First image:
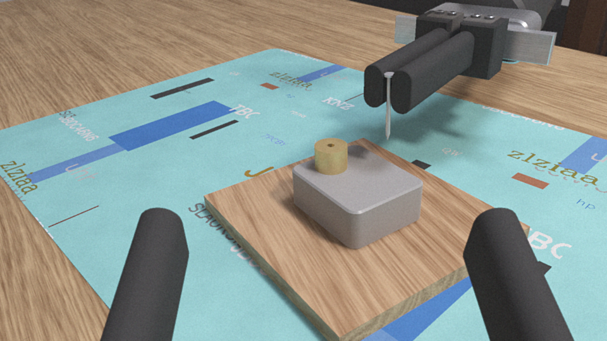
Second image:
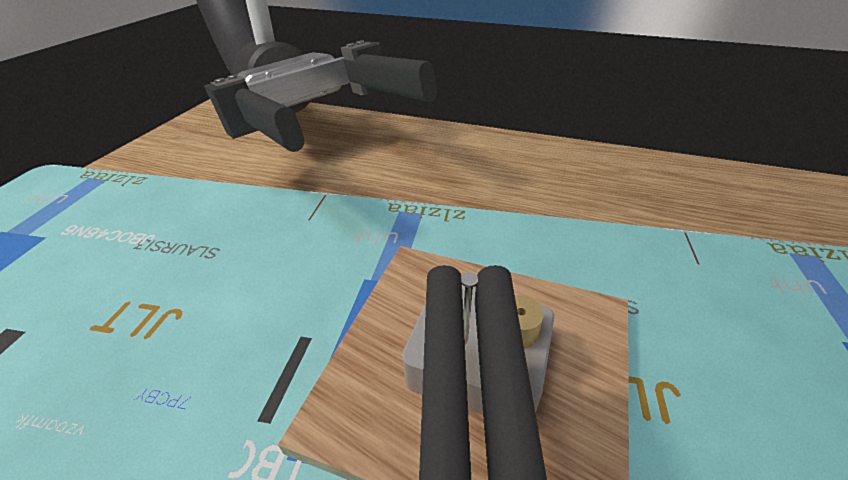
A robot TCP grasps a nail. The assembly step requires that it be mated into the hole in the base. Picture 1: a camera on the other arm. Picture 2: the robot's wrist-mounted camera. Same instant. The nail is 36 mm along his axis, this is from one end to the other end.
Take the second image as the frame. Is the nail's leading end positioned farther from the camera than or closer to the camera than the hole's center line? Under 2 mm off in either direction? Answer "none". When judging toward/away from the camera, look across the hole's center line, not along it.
closer
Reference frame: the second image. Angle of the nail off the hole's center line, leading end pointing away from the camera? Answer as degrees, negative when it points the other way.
0
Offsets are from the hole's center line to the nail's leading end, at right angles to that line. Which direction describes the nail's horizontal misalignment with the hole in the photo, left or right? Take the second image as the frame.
Left
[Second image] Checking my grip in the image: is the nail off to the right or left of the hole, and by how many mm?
Left, 20 mm
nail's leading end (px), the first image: (387, 139)
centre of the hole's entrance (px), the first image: (330, 145)
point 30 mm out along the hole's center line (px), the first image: (330, 91)
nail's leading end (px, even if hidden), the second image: (464, 346)
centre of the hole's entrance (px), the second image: (521, 311)
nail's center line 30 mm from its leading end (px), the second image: (468, 291)
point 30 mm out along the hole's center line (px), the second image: (532, 258)
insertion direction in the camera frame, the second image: [0.00, 0.75, 0.66]
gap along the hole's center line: 2 mm
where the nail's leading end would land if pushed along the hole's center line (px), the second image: (464, 349)
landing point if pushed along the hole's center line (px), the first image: (387, 143)
